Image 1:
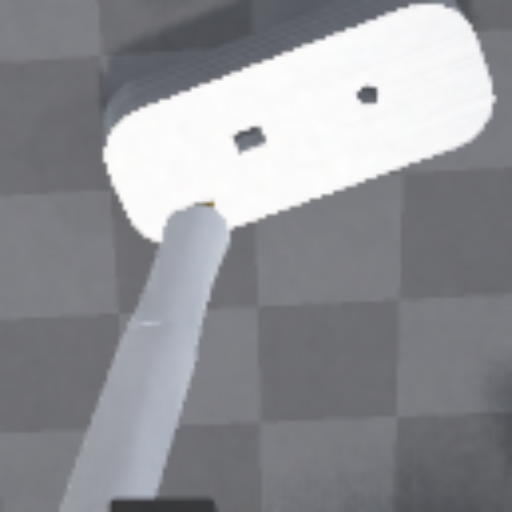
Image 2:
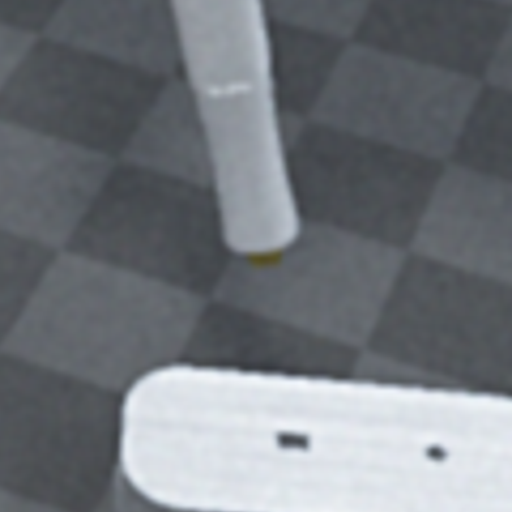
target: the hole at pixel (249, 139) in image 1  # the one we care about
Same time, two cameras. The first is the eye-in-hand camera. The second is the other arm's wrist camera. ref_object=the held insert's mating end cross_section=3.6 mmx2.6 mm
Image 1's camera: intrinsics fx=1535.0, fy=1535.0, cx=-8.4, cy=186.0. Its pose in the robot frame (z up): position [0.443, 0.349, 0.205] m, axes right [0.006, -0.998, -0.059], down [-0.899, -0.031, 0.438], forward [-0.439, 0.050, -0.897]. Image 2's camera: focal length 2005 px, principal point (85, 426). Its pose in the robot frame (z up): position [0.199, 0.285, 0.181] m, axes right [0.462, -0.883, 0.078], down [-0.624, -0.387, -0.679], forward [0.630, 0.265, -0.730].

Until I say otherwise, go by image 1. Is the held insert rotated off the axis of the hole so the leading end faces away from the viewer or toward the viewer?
Toward

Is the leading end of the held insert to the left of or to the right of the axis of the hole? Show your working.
Leading end at (205, 206), hole at (249, 139)
Gap along the axis ≈ 23.4 mm
Pushed straight in, it lands at (194, 129)
Its miss has a component of 52.5 px to the left
Scale that way ≈ 7.38 px/mm
Offset = 52.5 / 7.38 = 7.1 mm
So: Left

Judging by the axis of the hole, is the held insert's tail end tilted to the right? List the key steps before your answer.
Leading end at (205, 206)
30 mm back along its center line: (153, 363)
If it were straight, that would be at (223, 334)
The difference has a component of 75.2 px to the left
At about 9.39 px/mm, that's 75.2 / 9.39 = 8.0 mm
Its tail end leans asin(8.0 / 30) = 15° that way, so its leading end points to the right
So: No

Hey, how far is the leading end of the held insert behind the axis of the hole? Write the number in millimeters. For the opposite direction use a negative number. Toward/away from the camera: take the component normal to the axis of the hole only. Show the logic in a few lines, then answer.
Image 1: leading end at (205, 206), hole at (249, 139)
Image 2: leading end at (267, 261), hole at (293, 439)
Let g be the gap along the axis, d the offset away from image 1's camera, and s the offset to the right in image 1
s ≈ -7.1 mm
In image 1 it looks 6.9 mm out along the axis: 0.42 g + 0.91 d + 0.04 s = 6.9
In image 2 it looks 18.4 mm out along the axis: 0.69 g - 0.72 d - 0.01 s = 18.4
Solving: g = 23.5 mm, d = -2.9 mm
So: -2.9
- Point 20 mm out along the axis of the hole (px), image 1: (263, 204)
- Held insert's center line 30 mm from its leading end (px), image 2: (224, 46)
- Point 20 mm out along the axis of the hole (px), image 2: (321, 316)
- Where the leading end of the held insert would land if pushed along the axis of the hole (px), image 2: (238, 408)

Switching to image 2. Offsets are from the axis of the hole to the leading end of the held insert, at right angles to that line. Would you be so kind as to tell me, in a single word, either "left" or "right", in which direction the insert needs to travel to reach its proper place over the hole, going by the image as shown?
right
